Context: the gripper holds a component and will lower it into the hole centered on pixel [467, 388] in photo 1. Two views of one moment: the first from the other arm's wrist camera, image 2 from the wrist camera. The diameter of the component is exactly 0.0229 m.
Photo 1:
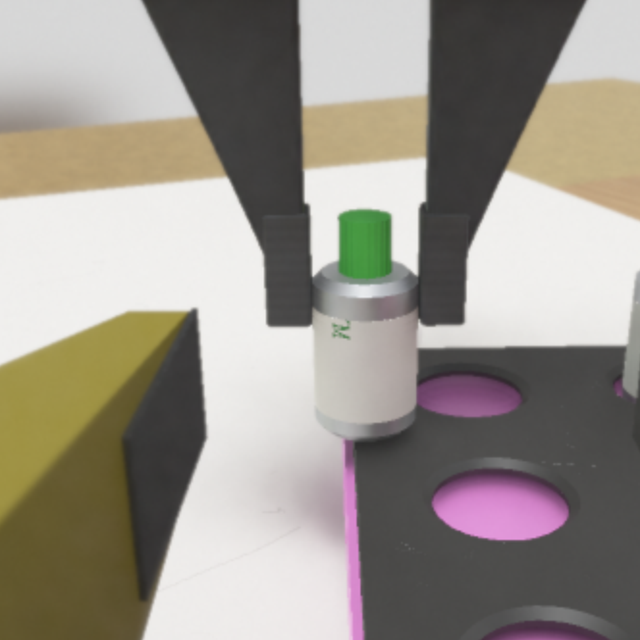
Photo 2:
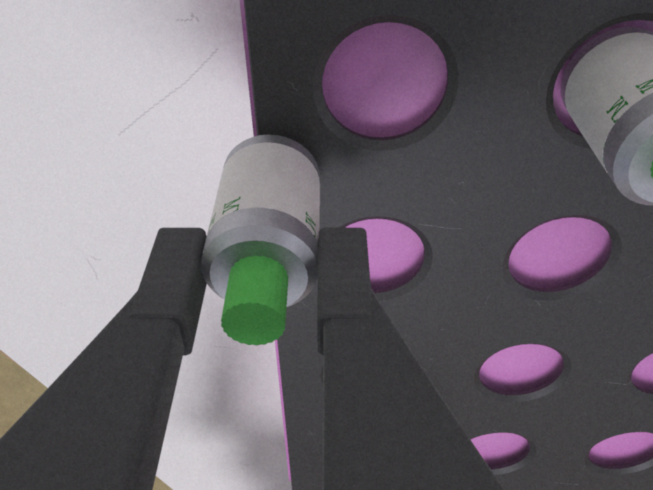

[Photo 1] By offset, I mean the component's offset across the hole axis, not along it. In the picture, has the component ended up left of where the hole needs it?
Yes
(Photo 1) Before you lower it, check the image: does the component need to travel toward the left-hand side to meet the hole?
No
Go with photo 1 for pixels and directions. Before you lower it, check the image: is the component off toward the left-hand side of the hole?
Yes
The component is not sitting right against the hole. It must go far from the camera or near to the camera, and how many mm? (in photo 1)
Far from the camera, by 23 mm.
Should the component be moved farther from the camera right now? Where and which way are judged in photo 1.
Yes
